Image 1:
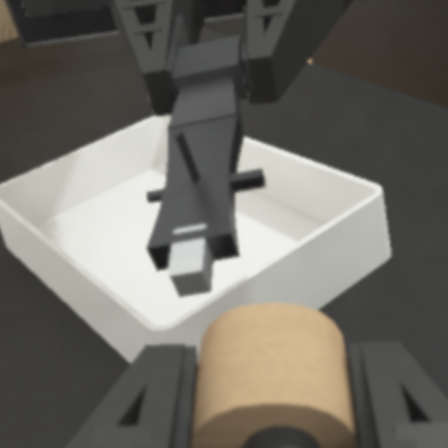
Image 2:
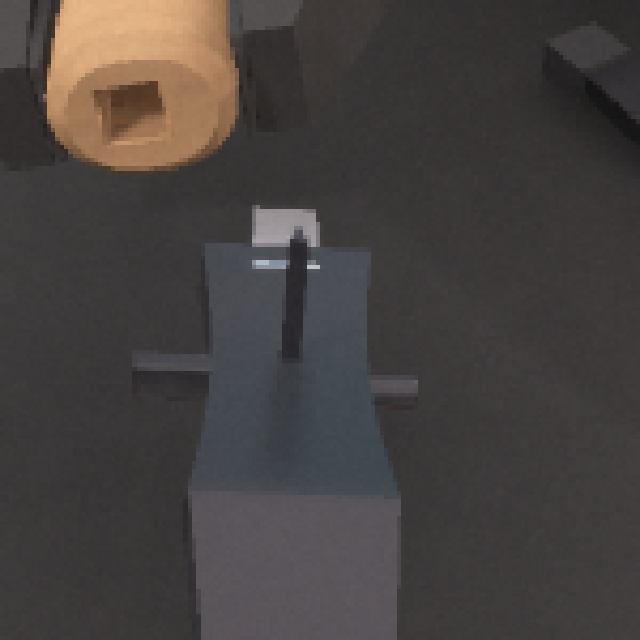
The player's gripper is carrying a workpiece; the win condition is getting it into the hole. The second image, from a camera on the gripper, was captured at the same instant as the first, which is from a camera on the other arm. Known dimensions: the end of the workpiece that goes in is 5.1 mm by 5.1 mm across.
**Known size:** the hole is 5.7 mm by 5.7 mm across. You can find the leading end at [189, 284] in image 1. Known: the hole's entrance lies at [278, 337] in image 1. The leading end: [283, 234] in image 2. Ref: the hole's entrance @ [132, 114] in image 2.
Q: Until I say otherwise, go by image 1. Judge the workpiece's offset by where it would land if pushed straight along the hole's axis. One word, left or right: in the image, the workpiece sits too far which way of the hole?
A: left
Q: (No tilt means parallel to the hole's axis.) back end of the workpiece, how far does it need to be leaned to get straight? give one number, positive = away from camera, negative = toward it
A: +7°
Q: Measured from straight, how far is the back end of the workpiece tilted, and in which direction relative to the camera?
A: 7°, toward the camera
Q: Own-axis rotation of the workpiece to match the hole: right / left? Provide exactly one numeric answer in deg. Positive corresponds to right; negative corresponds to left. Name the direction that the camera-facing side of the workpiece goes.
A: 13
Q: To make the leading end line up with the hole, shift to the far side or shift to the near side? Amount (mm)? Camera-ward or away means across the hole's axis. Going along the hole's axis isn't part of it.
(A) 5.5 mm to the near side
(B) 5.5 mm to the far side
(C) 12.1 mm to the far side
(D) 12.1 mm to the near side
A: A
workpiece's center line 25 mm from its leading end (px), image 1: [201, 173]
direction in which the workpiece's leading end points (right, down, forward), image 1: [-0.01, 0.56, -0.83]
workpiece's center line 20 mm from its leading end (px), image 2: [287, 375]
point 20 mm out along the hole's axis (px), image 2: [122, 250]
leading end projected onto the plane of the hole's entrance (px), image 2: [277, 134]
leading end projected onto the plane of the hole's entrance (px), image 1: [179, 365]
